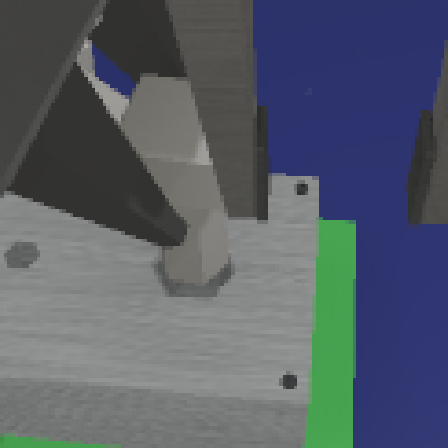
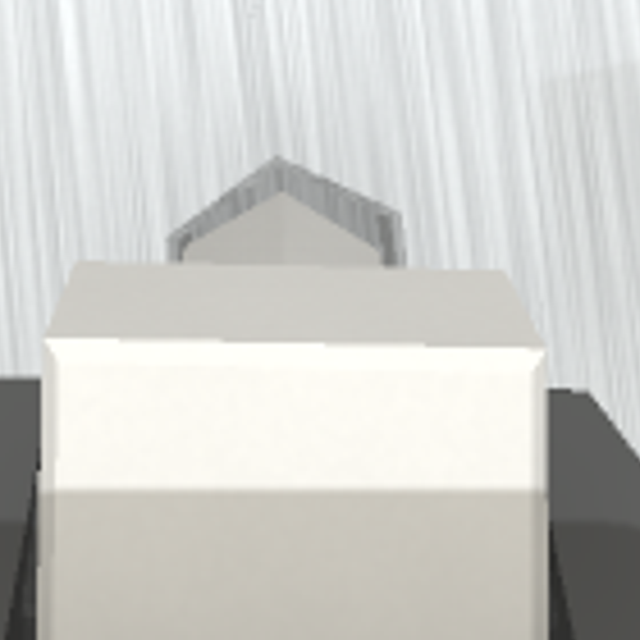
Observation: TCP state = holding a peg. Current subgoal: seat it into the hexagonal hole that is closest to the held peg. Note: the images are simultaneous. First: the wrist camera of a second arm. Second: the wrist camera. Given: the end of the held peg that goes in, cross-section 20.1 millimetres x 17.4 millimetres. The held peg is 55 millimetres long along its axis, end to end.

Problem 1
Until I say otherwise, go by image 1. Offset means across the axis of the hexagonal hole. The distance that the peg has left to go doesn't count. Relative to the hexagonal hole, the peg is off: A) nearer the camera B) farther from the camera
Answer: B
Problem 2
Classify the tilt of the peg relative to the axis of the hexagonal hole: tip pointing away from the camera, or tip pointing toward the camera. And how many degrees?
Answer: toward, 0.9 deg
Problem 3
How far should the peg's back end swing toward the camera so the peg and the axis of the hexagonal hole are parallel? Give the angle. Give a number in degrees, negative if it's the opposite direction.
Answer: 0.9
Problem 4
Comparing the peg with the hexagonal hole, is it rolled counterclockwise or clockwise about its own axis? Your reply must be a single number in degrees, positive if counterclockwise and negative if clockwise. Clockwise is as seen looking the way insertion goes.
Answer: -6.9
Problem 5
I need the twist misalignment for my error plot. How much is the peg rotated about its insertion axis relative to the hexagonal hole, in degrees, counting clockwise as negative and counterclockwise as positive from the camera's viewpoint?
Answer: -6.9°
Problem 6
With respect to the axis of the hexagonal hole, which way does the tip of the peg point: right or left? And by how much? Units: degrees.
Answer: right, 1.2 deg
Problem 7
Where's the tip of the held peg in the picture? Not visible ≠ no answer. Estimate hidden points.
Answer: [194, 260]
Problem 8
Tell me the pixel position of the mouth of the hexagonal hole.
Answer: [194, 266]
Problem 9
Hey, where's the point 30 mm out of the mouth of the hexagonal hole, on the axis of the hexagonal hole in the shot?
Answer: [189, 197]
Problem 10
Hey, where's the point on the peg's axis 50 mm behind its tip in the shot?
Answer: [181, 131]
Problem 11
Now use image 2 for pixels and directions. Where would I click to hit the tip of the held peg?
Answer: [280, 303]
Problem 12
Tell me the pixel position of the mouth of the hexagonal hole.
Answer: [291, 296]
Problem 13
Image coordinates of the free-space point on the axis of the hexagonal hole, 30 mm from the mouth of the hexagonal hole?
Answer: [301, 412]
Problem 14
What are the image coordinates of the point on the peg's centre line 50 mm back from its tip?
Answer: [290, 568]
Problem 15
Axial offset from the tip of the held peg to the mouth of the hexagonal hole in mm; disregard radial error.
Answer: 1.9 mm
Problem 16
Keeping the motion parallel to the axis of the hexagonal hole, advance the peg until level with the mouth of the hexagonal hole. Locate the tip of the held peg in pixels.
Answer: [280, 297]
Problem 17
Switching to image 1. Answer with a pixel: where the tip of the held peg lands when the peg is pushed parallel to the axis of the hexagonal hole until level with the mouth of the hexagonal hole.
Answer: [194, 264]
